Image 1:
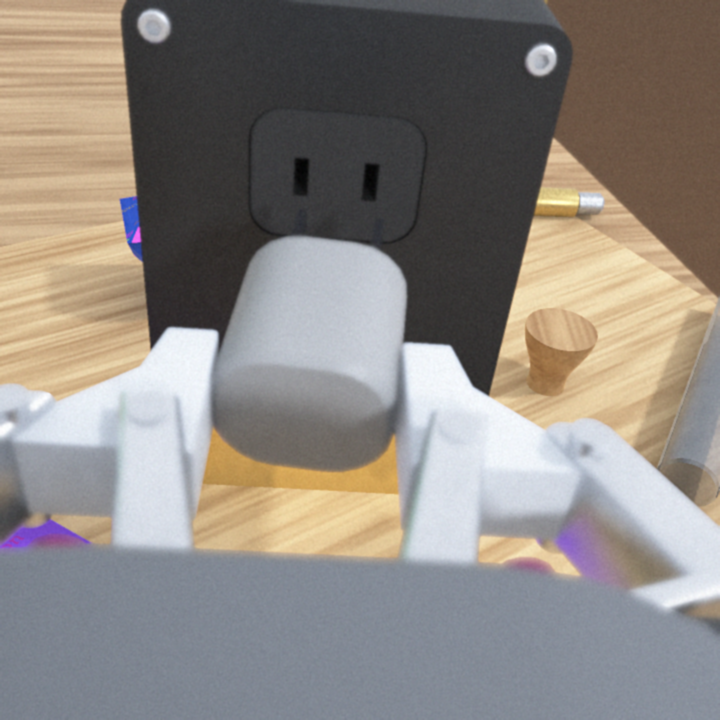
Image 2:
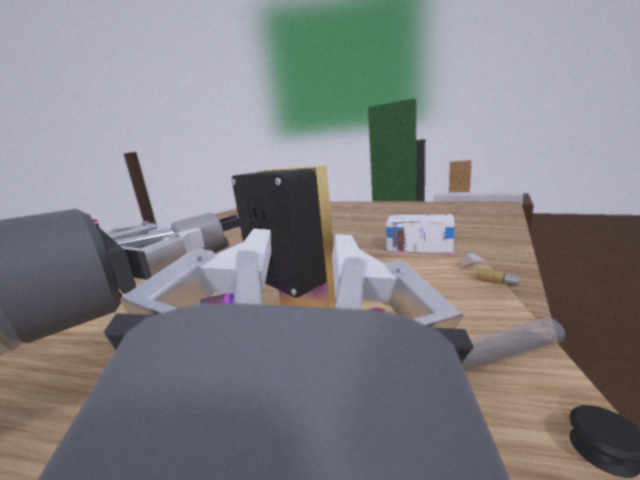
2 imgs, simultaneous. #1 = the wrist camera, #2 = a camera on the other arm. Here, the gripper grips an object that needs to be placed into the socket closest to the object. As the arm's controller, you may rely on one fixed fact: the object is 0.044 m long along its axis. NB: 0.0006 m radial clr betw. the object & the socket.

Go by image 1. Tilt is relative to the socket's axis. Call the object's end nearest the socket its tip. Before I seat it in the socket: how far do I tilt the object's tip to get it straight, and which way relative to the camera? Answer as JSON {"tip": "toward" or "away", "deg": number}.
{"tip": "away", "deg": 4}
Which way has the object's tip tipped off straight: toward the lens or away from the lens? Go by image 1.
Toward the lens, by 4°.
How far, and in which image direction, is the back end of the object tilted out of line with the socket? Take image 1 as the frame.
6° to the left
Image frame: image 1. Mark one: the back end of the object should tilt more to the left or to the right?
right
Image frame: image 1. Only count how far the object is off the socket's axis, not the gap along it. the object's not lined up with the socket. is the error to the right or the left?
to the right
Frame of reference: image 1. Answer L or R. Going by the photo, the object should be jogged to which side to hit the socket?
L
